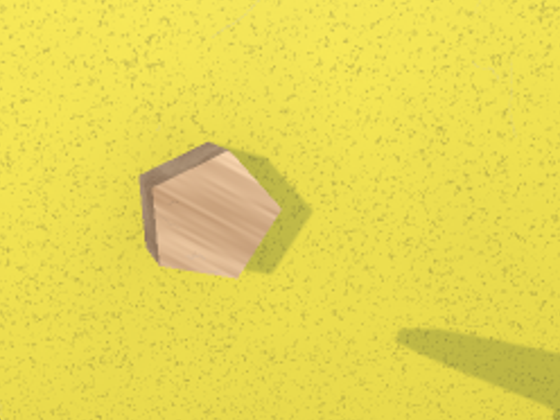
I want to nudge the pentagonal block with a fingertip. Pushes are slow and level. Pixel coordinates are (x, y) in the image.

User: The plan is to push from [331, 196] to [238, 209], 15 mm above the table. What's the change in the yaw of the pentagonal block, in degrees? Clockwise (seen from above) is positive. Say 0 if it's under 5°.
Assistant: 0
